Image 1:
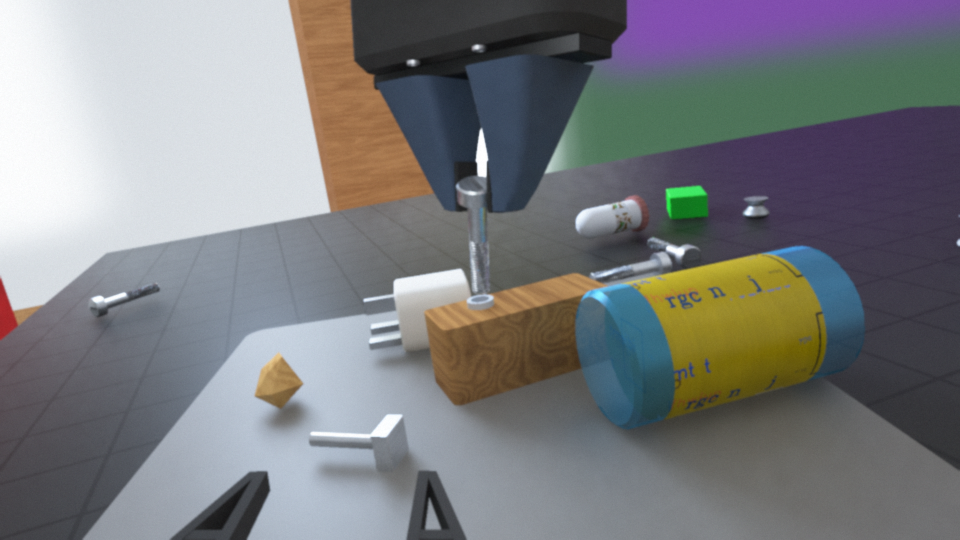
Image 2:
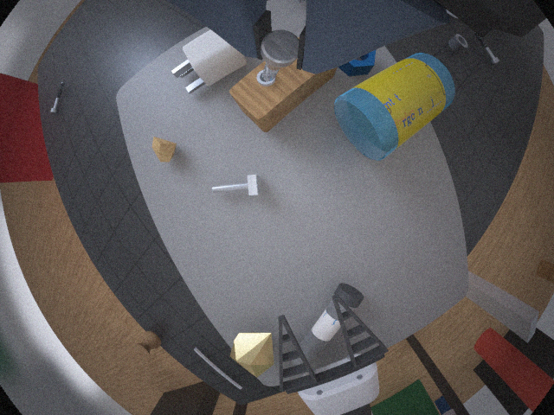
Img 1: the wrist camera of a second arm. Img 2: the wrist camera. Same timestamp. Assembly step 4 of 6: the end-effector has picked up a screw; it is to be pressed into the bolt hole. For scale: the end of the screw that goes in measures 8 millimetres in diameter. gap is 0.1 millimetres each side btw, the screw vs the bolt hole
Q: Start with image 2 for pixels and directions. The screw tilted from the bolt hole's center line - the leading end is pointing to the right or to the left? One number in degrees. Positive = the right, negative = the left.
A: -8

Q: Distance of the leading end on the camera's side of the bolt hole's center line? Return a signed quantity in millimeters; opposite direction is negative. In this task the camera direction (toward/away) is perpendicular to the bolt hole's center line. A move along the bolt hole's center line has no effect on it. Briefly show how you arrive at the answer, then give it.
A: Image 2: leading end at (268, 75), bolt hole at (266, 76)
Image 1: leading end at (481, 289), bolt hole at (480, 299)
Let g be the gap along the axis, d the offset away from image 2's camera, and s the offset to the right in image 2
s ≈ 1.7 mm
In image 2 it looks 0.3 mm out along the axis: 0.52 g + 0.86 d - 0.01 s = 0.3
In image 1 it looks 4.1 mm out along the axis: 0.95 g + 0.3 d - 0.07 s = 4.1
Solving: g = 5.3 mm, d = -2.9 mm
So: 2.9

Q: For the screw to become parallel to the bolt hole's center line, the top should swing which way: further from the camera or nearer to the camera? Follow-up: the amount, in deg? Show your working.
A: Leading end at (268, 75)
50 mm back along its center line: (281, 46)
If it were straight, that would be at (255, 19)
The difference has a component of 26.5 px nearer to the camera
At about 1.68 px/mm, that's 26.5 / 1.68 = 15.8 mm
Its top leans asin(15.8 / 50) = 18° that way, so its leading end points further from the camera
So: further, 18 degrees

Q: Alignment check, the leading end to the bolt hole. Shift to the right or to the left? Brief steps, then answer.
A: Leading end at (268, 75), bolt hole at (266, 76)
Gap along the axis ≈ 5.4 mm
Pushed straight in, it lands at (269, 79)
Its miss has a component of 2.7 px to the right
Scale that way ≈ 1.58 px/mm
Offset = 2.7 / 1.58 = 1.7 mm
So: left
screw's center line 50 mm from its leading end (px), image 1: (476, 186)
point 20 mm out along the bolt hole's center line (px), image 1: (474, 255)
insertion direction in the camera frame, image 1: [0.13, 0.96, 0.27]
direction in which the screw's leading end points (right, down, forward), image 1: [0.04, 0.82, 0.58]
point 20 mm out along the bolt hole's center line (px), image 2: (261, 59)
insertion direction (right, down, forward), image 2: [0.07, -0.10, 0.99]
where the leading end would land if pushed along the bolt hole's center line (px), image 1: (482, 301)

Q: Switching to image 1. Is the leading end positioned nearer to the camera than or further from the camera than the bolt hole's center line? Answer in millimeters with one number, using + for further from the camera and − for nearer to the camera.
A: -3.2

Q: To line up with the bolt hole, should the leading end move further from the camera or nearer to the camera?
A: further
